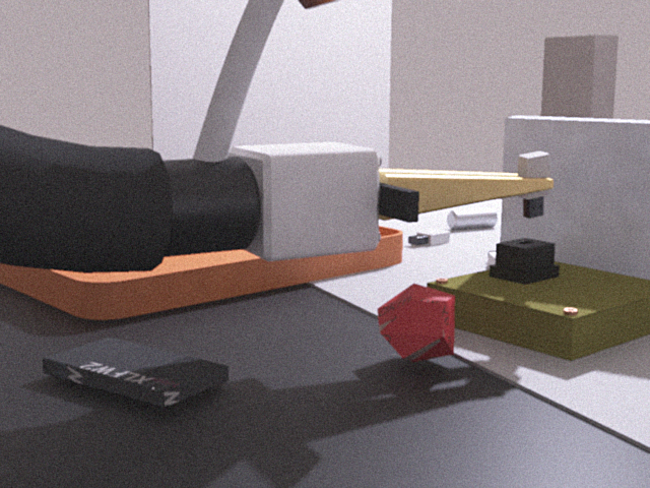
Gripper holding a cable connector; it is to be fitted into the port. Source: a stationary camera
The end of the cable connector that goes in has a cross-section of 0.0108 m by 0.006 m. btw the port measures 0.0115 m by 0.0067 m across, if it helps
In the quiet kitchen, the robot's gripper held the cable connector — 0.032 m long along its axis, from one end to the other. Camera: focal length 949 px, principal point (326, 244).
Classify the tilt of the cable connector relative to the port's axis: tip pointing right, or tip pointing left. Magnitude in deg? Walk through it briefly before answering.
Tip at (533, 215)
30 mm back along its center line: (533, 159)
If it were straight, that would be at (536, 158)
The difference has a component of 2.2 px left
At about 2.0 px/mm, that's 2.2 / 2.0 = 1.1 mm
Its rear end leans asin(1.1 / 30) = 2° that way, so its tip points right
Answer: 2° right
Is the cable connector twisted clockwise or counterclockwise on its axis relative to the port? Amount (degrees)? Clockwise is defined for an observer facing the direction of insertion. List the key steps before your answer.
Across its tip, its midline runs from (525, 217) to (541, 214)
Matched to the port, that would run from (526, 218) to (539, 213)
So it's rolled about 13° clockwise
Answer: 13° clockwise
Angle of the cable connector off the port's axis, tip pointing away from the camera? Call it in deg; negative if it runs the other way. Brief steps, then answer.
If it were straight, the cable connector would be seen about 81° from end-on
It's seen about 73° from end-on
Its rear end leans 81 - 73 = 8° towards the camera, so its tip points away from the camera
Answer: 8
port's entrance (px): (525, 242)
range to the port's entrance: 50.9 cm
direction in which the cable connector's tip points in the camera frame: [0.06, 0.95, 0.31]
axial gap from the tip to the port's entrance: 14.8 mm
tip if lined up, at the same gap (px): (526, 215)
